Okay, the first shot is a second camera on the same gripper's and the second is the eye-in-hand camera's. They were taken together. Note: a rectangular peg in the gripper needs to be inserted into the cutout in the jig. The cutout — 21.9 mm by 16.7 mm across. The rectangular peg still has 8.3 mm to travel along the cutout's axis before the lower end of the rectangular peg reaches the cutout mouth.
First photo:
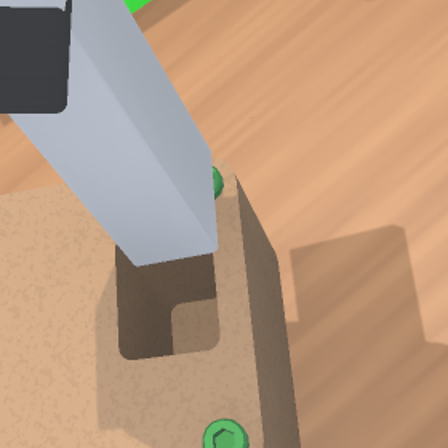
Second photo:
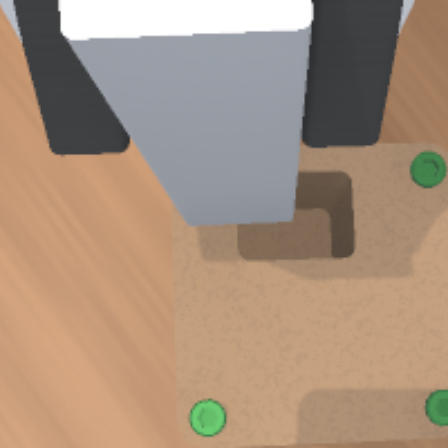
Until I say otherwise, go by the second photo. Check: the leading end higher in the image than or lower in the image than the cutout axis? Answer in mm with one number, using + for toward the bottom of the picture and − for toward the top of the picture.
-3.7
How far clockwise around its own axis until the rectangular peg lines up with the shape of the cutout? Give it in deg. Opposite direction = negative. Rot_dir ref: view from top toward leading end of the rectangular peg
0
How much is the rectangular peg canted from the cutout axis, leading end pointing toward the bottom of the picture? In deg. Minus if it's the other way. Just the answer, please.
-3
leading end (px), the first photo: [172, 205]
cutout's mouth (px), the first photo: [165, 290]
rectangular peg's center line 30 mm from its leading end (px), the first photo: [102, 104]
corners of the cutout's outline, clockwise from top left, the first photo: [114, 236], [210, 220], [221, 348], [119, 362]
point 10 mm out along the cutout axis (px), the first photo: [147, 268]
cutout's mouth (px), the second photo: [295, 215]
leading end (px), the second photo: [238, 185]
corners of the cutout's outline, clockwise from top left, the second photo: [234, 173], [351, 170], [356, 257], [238, 261]
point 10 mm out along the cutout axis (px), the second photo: [300, 204]
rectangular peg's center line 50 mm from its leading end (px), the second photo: [222, 116]
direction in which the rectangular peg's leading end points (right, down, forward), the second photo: [0.01, 0.09, 1.00]
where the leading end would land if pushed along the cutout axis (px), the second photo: [237, 195]
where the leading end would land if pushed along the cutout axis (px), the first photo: [185, 226]
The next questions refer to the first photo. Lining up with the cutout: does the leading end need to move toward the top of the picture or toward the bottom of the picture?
down
